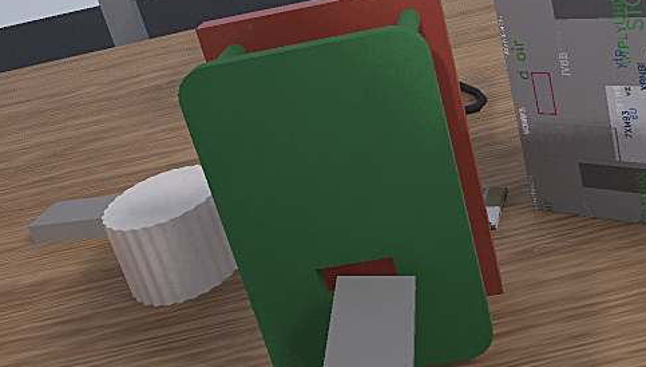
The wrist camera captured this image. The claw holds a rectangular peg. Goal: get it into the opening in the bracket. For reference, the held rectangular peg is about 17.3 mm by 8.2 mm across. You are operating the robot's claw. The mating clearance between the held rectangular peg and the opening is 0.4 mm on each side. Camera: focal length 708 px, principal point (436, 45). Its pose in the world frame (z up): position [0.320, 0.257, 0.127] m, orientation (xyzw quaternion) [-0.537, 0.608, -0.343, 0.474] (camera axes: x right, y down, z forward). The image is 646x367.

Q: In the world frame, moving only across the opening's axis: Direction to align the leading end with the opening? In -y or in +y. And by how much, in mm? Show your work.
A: Move right ≈ -4.5 mm, along [0.00, -0.92, -0.38]
Move away from the camera ≈ 1.7 mm, along [0.00, 0.38, -0.92]
y: -4.5 × -0.92 + 1.7 × 0.38 = 4.8 mm
Answer: +y, 4.8 mm
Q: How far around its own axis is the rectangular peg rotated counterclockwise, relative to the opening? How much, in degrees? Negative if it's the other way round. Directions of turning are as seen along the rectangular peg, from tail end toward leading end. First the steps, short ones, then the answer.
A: Across its leading end, its midline runs from (338, 288) to (415, 288)
Matched to the opening, that would run from (339, 294) to (414, 282)
So it's rolled about 12° clockwise
Answer: -12
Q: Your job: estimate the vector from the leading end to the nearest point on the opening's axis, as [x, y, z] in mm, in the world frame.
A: [0.0, 4.8, 0.2]
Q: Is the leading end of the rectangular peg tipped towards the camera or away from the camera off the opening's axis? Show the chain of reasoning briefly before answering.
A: If it were straight, the rectangular peg would be seen about 38° from end-on
It's seen about 50° from end-on
Its tail end leans 50 - 38 = 12° away from the camera, so its leading end points towards the camera
Answer: towards
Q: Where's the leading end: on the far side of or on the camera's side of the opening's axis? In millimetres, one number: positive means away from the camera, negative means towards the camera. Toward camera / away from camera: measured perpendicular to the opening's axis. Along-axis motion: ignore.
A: -1.7
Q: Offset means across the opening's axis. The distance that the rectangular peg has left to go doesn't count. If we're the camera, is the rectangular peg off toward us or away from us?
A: toward us
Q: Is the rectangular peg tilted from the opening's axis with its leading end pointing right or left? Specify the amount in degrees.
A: left, 3°
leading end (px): (377, 288)
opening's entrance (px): (358, 279)
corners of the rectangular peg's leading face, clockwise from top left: (337, 275), (415, 275), (415, 300), (339, 300)
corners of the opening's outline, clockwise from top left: (315, 269), (392, 256), (401, 289), (325, 301)
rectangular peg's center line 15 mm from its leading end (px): (371, 346)
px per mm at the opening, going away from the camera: 3.6
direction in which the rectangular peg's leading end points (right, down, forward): [0.00, -0.51, 0.86]
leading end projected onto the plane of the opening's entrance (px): (378, 276)
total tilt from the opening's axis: 11°
